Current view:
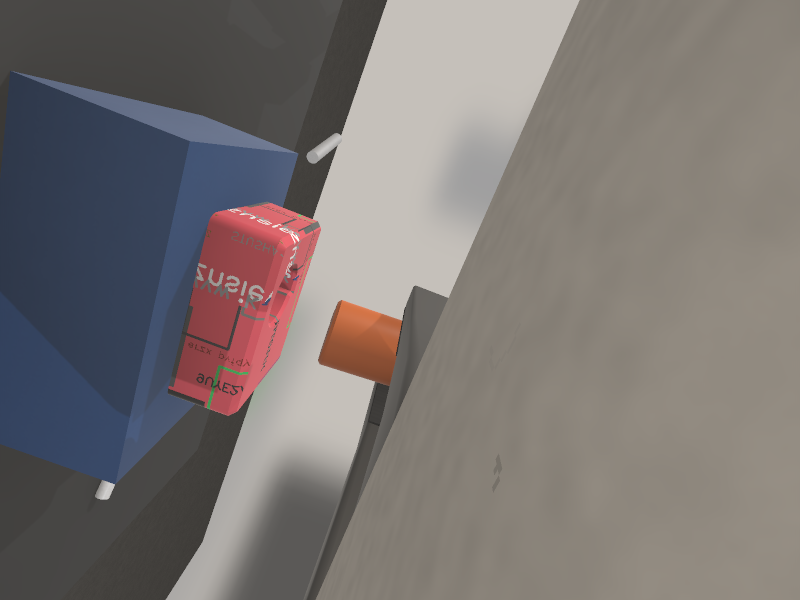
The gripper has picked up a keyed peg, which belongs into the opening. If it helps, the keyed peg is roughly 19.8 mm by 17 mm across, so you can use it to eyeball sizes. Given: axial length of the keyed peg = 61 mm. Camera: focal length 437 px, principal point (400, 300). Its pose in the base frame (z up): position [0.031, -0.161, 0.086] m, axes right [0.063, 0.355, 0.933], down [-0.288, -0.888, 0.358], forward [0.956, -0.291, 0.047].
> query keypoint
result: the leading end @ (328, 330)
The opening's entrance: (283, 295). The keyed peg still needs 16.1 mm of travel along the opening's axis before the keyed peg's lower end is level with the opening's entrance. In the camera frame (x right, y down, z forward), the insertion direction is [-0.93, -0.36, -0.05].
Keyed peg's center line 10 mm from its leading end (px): (365, 343)
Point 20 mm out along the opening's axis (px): (350, 320)
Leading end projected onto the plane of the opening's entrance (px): (267, 308)
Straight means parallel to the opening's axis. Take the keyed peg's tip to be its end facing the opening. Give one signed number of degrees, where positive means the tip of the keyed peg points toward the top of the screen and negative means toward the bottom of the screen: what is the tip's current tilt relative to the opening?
-2
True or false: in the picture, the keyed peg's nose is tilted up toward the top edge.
False
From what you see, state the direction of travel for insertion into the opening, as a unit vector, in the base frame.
[0.00, 0.00, -1.00]
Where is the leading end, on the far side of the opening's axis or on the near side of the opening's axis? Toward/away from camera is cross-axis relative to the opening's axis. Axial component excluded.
Near side
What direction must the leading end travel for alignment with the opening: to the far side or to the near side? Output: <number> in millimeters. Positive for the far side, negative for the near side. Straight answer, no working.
+12.3
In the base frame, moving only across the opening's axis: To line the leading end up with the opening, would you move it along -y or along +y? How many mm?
0.5 mm -y
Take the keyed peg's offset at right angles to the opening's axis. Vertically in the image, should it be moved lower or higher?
Higher
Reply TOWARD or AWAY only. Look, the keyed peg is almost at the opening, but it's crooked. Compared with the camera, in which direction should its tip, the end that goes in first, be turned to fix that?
AWAY
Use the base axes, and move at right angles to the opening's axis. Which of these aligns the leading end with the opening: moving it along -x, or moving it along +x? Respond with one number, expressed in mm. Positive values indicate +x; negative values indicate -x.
+13.1
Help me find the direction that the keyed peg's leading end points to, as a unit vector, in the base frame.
[-0.12, 0.00, -0.99]
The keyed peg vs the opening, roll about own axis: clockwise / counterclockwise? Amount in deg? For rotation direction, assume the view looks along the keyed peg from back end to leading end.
1° counterclockwise
